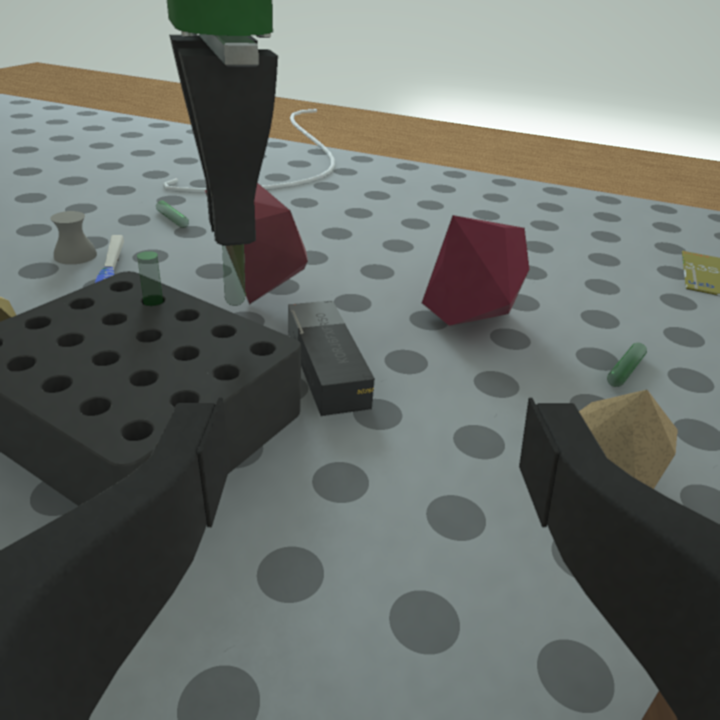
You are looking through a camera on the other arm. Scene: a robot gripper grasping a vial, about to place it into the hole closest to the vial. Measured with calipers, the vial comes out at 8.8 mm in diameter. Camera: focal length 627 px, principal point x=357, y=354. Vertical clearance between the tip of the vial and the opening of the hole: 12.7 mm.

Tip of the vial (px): x=235, y=304
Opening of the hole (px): x=223, y=331
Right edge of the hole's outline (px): x=236, y=330
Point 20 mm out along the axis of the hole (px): x=221, y=290
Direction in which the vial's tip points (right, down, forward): [-0.08, 0.83, 0.55]
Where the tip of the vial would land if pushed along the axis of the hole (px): x=236, y=330
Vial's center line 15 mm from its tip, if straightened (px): x=233, y=273
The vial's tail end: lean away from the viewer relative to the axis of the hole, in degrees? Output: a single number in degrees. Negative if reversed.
0
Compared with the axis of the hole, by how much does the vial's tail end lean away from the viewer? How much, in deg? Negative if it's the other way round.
0
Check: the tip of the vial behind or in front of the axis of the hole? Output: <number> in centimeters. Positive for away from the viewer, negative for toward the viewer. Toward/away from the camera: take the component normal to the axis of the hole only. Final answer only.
0.04
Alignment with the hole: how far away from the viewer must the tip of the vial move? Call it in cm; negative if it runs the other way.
-0.04
